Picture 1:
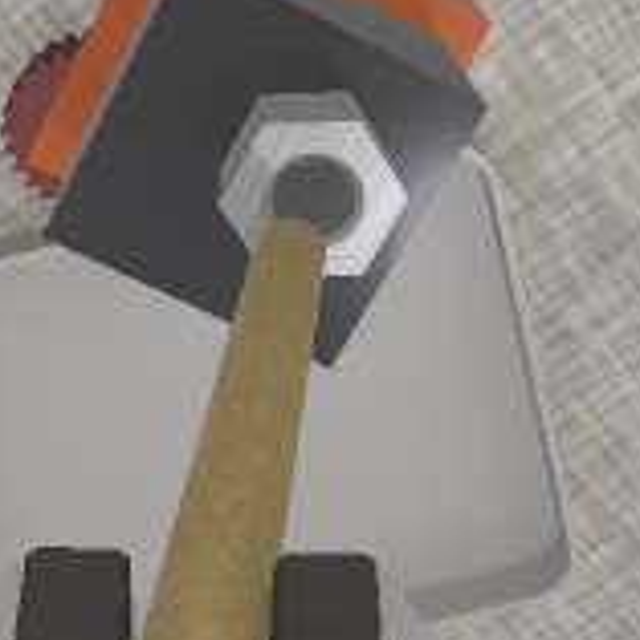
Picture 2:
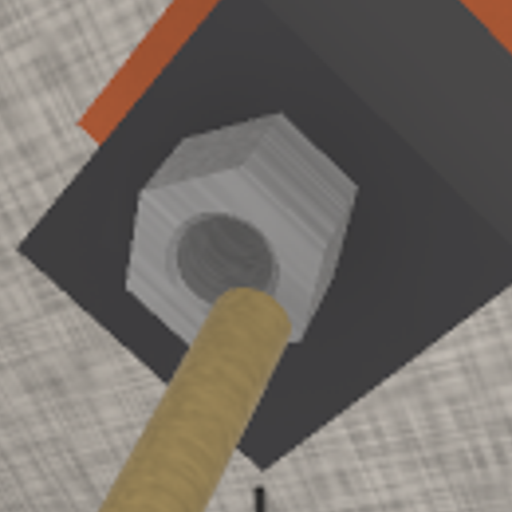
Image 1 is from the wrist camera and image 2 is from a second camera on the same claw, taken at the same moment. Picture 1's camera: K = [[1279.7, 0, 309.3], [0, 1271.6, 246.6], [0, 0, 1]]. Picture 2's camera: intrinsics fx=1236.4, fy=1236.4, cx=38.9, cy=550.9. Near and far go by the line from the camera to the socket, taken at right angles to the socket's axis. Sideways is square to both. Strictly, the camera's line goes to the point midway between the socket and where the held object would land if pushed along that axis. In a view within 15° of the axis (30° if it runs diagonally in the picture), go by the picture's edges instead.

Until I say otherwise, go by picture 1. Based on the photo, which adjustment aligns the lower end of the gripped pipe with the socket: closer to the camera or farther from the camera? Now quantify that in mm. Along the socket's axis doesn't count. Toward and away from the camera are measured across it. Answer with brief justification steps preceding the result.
Picture 1: tip at [290, 250], socket at [313, 201]
Picture 2: tip at [250, 322], socket at [221, 267]
Let g be the gap along the axis, d the offset away from picture 1's camera, and s the offset to the right in picture 1
s ≈ -3.4 mm
In picture 1 it looks 4.9 mm out along the axis: 0.34 g + 0.94 d + 0.03 s = 4.9
In picture 2 it looks 2.8 mm out along the axis: 0.54 g - 0.36 d - 0.76 s = 2.8
Solving: g = 3.2 mm, d = 4.2 mm
Answer: 4.2 mm closer

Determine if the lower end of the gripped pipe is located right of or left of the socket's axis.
Left

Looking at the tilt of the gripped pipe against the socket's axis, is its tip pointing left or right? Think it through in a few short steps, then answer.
Tip at [290, 250]
50 mm back along its center line: [235, 501]
If it were straight, that would be at [320, 501]
The difference has a component of 83.8 px left
At about 13.53 px/mm, that's 83.8 / 13.53 = 6.2 mm
Its tail end leans asin(6.2 / 50) = 7° that way, so its tip points right
Answer: Right
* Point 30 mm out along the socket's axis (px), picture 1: [334, 313]
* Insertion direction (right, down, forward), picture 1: [-0.06, -0.37, 0.93]
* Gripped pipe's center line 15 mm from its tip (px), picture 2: [197, 424]
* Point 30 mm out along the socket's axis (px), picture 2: [107, 443]
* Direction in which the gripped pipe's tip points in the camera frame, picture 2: [0.41, -0.70, 0.58]
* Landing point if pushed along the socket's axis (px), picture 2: [259, 306]
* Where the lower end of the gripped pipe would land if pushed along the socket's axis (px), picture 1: [289, 240]

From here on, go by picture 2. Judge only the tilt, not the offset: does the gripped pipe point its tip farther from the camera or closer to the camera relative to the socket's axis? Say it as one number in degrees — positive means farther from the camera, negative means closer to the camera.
-7

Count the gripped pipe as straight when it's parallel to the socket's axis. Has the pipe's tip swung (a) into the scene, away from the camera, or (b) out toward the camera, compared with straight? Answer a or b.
b

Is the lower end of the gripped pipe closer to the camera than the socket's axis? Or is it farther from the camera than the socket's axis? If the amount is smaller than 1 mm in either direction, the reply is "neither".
Farther

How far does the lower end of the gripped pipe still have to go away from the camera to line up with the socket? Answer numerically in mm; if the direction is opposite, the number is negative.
-1.5
